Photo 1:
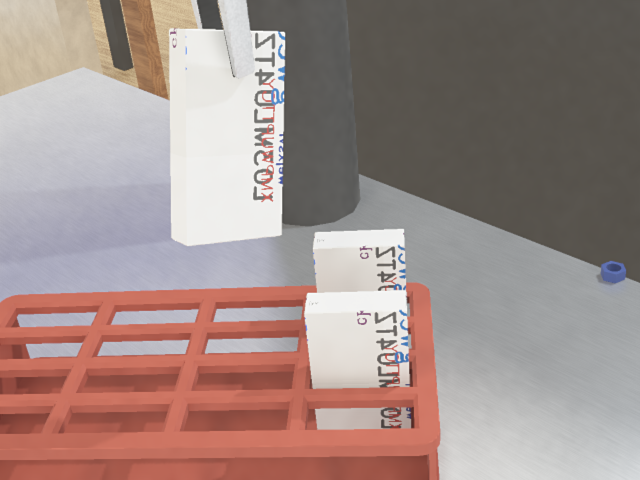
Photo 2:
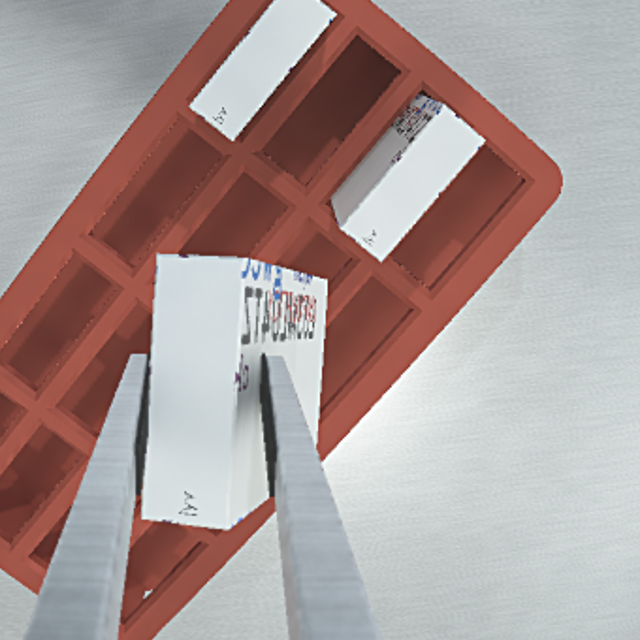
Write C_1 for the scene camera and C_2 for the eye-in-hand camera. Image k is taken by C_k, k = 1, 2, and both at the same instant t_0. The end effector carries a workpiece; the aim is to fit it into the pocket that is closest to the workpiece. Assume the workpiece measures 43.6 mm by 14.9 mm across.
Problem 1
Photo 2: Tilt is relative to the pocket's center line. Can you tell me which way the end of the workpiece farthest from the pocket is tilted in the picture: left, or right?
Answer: Left
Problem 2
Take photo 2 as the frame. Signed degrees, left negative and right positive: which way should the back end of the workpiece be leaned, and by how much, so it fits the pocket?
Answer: +11.8°
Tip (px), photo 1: (227, 237)
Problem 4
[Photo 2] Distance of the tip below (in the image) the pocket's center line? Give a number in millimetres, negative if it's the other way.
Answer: -2.2
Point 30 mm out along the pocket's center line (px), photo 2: (283, 325)
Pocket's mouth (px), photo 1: (243, 374)
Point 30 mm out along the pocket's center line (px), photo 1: (234, 322)
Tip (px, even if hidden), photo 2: (291, 368)
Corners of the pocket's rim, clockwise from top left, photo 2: (309, 224), (353, 260), (258, 369), (215, 335)
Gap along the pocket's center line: 74.5 mm
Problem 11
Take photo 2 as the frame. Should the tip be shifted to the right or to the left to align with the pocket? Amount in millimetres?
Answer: Left, 2.1 mm
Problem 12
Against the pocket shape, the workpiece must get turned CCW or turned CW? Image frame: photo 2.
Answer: CW
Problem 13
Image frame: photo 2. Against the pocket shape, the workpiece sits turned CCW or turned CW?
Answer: CCW
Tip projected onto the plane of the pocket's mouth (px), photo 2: (290, 291)
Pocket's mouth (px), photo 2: (283, 298)
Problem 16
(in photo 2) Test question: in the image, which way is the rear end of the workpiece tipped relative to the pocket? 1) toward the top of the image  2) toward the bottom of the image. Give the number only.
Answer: 1
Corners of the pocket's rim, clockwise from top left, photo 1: (197, 363), (294, 360), (291, 386), (190, 388)
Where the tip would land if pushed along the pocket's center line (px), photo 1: (249, 374)
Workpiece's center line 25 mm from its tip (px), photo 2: (270, 373)
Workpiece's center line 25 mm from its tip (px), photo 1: (227, 178)
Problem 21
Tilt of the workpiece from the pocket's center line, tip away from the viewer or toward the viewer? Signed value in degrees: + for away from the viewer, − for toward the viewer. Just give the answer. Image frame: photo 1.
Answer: -17.6
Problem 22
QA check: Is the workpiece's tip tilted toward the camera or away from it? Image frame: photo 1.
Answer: The tip is tilted 17.6° toward the camera.
